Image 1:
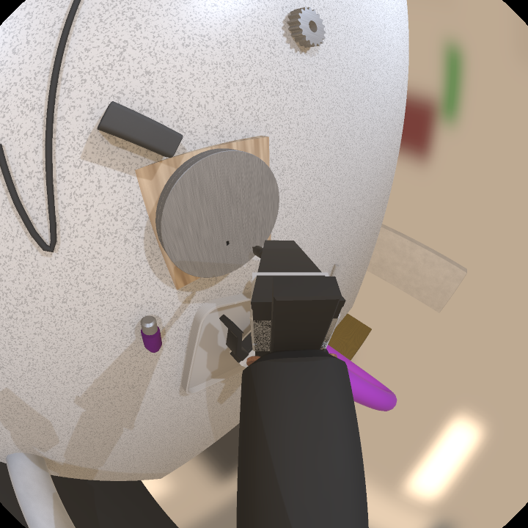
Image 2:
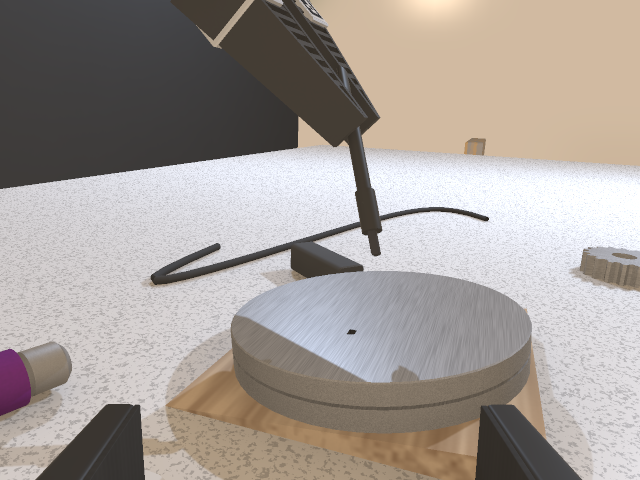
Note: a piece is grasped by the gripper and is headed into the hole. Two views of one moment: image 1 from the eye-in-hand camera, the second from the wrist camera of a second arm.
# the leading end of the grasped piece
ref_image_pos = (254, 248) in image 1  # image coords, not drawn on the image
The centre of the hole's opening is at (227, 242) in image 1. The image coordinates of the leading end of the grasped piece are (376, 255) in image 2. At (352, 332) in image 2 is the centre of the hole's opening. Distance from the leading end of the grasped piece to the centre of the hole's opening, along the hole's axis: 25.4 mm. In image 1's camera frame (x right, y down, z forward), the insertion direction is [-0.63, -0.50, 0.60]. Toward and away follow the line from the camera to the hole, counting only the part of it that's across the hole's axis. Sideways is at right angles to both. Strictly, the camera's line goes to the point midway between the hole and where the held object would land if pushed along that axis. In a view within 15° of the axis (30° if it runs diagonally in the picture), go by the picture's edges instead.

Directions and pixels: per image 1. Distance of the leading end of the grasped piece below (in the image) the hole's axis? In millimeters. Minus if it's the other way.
-9.1
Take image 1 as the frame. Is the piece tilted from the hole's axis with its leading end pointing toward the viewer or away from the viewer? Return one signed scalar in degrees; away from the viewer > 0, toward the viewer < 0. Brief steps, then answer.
If it were straight, the piece would be seen about 49° from end-on
It's seen about 19° from end-on
Its back end leans 49 - 19 = 30° toward the viewer, so its leading end points away from the viewer
=> 30
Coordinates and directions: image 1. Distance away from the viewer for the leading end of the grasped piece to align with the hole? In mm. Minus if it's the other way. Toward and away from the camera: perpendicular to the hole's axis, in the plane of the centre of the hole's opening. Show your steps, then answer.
Image 1: leading end at (254, 248), hole at (227, 242)
Image 2: leading end at (376, 255), hole at (352, 332)
Let g be the gap along the axis, d the offset away from image 1's camera, and s the offset downward in image 1
s ≈ -9.1 mm
In image 1 it looks 17.4 mm out along the axis: 0.68 g + 0.73 d + 0.03 s = 17.4
In image 2 it looks 24.2 mm out along the axis: 0.92 g - 0.37 d - 0.12 s = 24.2
Solving: g = 25.4 mm, d = 0.6 mm
=> -0.6
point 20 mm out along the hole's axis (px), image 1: (241, 254)
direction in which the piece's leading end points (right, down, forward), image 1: [-0.33, -0.22, 0.92]
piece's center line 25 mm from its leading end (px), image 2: (363, 184)
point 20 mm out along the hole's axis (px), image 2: (349, 273)
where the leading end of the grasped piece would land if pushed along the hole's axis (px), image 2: (378, 328)
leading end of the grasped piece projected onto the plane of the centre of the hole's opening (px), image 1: (235, 234)
